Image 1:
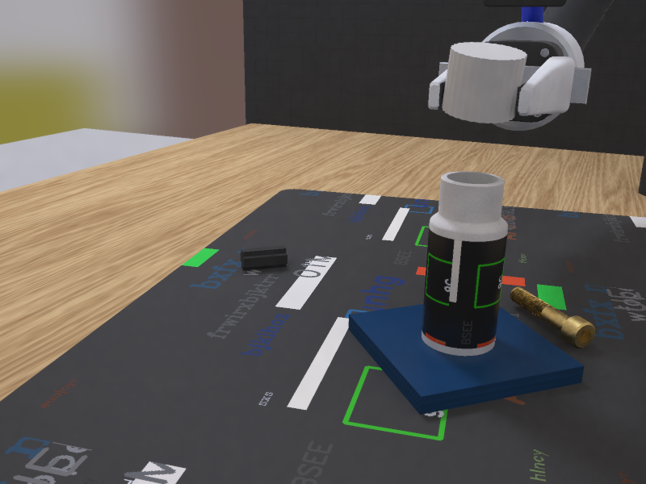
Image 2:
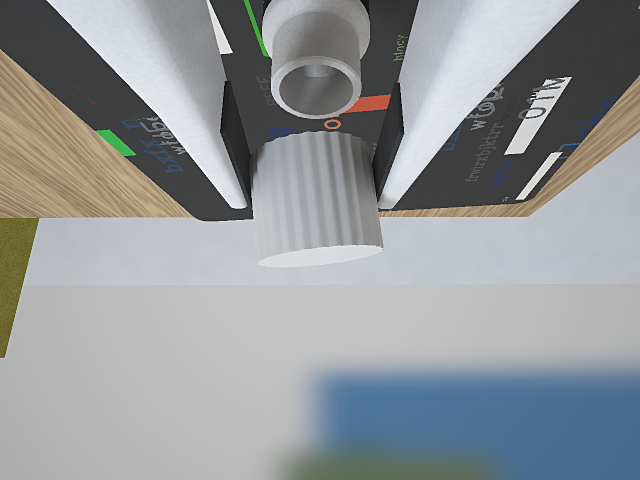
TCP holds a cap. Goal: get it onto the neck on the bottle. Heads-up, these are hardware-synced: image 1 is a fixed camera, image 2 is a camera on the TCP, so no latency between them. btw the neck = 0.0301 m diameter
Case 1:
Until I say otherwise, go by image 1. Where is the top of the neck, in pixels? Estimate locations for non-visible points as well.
(472, 177)
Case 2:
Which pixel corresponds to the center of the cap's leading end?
(477, 111)
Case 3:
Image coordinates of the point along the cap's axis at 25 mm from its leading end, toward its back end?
(487, 58)
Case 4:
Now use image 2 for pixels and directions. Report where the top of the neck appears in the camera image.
(316, 92)
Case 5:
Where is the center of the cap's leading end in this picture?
(309, 158)
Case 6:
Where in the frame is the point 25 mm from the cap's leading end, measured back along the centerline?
(319, 244)
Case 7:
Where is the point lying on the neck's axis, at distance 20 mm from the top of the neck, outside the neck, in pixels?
(316, 143)
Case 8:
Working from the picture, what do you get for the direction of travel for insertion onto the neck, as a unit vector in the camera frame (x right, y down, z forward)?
[0.00, -0.94, 0.33]
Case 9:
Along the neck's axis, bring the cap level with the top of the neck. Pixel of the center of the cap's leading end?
(309, 72)
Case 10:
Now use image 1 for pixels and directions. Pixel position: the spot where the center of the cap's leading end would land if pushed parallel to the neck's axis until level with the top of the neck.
(472, 173)
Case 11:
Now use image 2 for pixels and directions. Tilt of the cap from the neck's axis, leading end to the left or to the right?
Left
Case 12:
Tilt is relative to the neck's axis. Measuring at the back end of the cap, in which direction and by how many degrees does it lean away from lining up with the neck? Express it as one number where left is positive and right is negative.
-6°
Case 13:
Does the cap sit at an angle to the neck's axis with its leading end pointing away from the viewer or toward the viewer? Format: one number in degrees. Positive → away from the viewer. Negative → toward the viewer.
-9
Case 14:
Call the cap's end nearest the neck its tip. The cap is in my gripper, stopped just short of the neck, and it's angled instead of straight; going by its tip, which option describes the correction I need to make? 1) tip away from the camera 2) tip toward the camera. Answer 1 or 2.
1
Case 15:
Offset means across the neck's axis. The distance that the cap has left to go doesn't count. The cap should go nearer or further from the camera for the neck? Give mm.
Further, 8.7 mm.
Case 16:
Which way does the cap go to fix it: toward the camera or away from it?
Away from the camera, 8.7 mm.
